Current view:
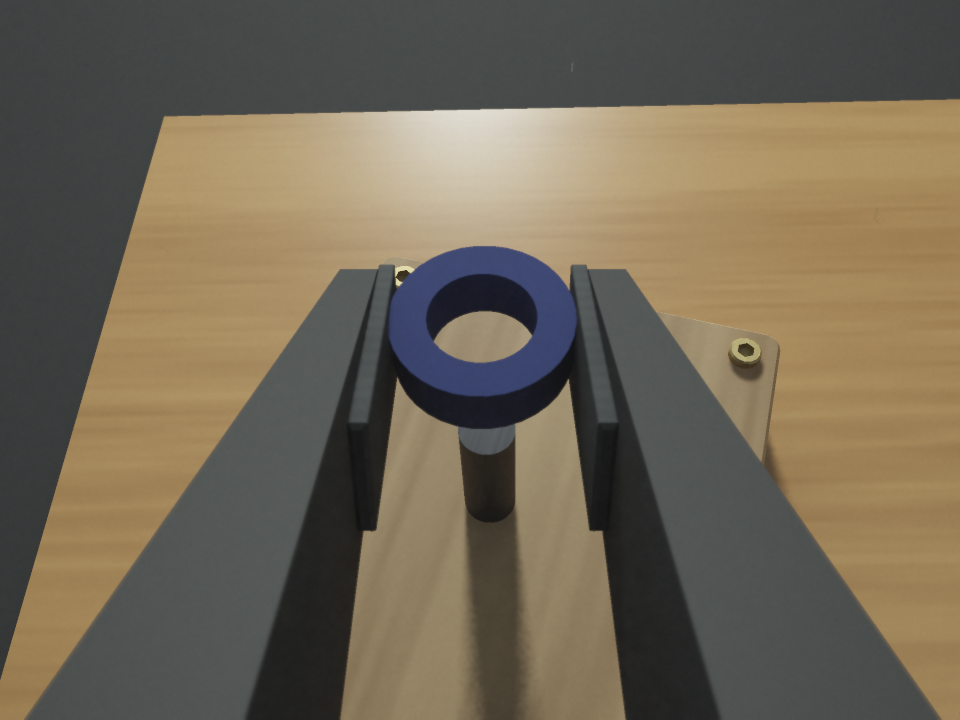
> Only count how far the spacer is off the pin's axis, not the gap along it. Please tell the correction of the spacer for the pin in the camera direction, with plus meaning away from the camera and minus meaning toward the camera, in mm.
-1.2 mm
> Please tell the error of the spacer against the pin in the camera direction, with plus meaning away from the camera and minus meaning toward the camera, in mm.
+1.2 mm
